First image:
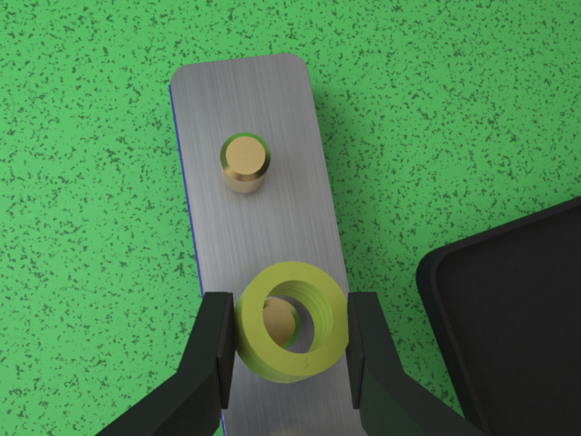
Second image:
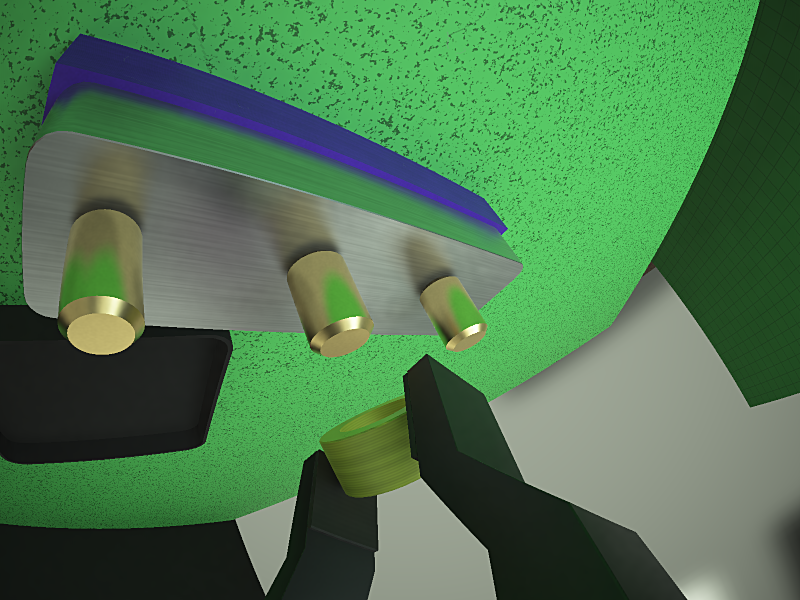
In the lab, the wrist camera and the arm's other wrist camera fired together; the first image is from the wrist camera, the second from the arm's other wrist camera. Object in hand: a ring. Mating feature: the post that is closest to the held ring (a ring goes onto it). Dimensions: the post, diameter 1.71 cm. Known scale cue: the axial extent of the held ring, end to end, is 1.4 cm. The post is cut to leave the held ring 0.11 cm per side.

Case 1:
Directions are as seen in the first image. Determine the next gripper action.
Tilt the ring's rear end 12 degrees left and 18 degrees down in the image, pivoting on its leading end. Shift the ring 1.2 mm down in the image. Then guide it straight on.
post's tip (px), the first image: (275, 325)
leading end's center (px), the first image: (282, 327)
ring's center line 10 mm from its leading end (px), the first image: (294, 319)
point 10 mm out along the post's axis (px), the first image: (277, 328)
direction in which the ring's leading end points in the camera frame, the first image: [-0.31, 0.42, 0.85]
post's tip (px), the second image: (345, 343)
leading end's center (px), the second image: (377, 413)
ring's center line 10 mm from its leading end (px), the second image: (395, 451)
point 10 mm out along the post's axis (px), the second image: (360, 378)
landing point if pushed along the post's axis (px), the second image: (347, 345)
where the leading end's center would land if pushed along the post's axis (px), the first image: (276, 321)
